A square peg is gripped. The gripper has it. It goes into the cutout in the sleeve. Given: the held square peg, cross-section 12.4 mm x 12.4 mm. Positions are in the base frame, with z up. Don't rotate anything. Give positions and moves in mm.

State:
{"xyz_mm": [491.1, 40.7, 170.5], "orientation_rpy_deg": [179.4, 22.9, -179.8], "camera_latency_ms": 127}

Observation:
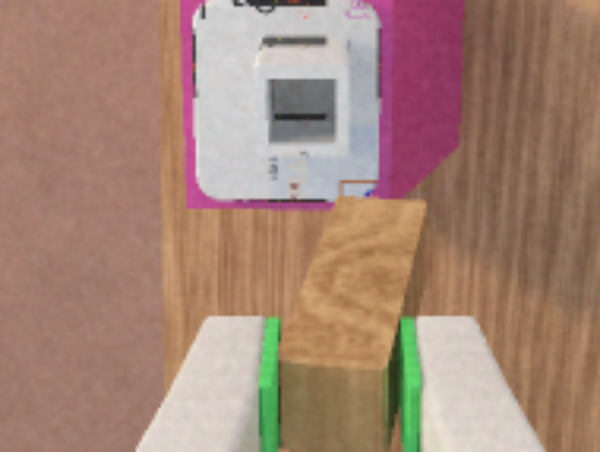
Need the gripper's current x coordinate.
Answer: 491.1 mm
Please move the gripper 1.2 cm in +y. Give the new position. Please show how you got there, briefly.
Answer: Now at [491.1, 40.7, 170.5]
Move by [0.0, 12.0, 0.0]
x: 491.1 + 0.0 = 491.1
y: 40.7 + 12.0 = 52.7
z: 170.5 + 0.0 = 170.5
Answer: [491.1, 52.7, 170.5]
